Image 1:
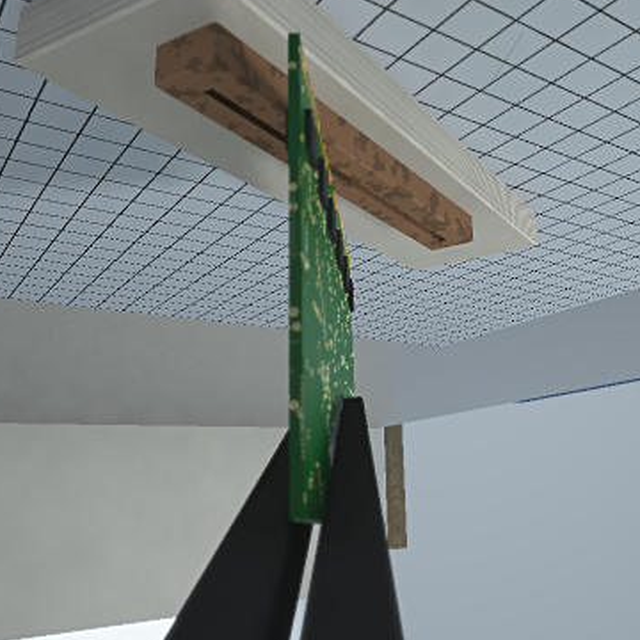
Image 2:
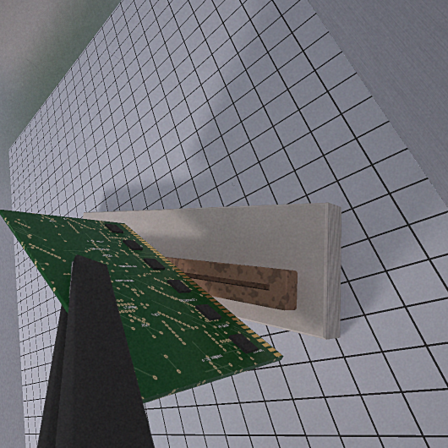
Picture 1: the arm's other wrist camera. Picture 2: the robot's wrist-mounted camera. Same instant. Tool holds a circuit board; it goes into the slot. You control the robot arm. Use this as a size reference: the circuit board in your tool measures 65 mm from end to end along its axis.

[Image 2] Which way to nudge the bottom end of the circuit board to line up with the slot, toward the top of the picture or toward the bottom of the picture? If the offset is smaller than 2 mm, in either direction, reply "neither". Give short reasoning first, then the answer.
Leading end at (185, 276), slot at (169, 272)
Gap along the axis ≈ 2.4 mm
Pushed straight in, it lands at (189, 276)
Its miss has a component of 3.0 px toward the bottom of the picture
Scale that way ≈ 2.46 px/mm
Offset = 3.0 / 2.46 = 1.2 mm
Answer: neither

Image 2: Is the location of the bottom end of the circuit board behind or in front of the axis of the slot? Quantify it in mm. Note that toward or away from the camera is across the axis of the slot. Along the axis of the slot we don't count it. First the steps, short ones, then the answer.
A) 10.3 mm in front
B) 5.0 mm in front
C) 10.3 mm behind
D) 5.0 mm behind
Image 2: leading end at (185, 276), slot at (169, 272)
Image 1: leading end at (327, 175), slot at (354, 183)
Let g be the gap along the axis, d the offset away from image 2's camera, and s the offset downward in image 2
s ≈ 1.2 mm
In image 2 it looks -6.2 mm out along the axis: 0.66 g + 0.75 d = -6.2
In image 1 it looks -1.6 mm out along the axis: 0.91 g + 0.33 d - 0.25 s = -1.6
Solving: g = 2.3 mm, d = -10.3 mm
Answer: A

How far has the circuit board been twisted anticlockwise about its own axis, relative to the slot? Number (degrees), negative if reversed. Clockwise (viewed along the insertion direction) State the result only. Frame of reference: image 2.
-29

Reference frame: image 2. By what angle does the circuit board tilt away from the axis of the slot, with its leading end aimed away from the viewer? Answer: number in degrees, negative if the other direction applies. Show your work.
If it were straight, the circuit board would be seen about 39° from end-on
It's seen about 37° from end-on
Its back end leans 39 - 37 = 2° toward the viewer, so its leading end points away from the viewer
Answer: 2

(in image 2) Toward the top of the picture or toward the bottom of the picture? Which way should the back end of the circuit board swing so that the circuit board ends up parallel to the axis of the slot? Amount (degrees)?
up, 2°

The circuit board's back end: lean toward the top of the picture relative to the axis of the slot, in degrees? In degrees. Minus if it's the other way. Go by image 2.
-2
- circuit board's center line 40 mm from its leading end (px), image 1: (332, 377)
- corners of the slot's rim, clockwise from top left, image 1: (210, 96), (219, 93), (444, 238), (437, 239)
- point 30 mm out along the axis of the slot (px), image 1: (357, 323)
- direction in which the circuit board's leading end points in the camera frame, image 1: [-0.07, -0.94, 0.34]
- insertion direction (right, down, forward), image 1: [-0.05, -0.95, 0.29]
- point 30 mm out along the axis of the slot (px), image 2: (116, 269)
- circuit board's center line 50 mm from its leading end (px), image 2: (86, 277)
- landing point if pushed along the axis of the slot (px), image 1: (327, 164)

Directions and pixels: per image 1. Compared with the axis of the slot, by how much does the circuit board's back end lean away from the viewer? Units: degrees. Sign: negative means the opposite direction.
-3

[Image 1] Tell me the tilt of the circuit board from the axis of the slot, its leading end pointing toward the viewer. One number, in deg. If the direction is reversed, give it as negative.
-3
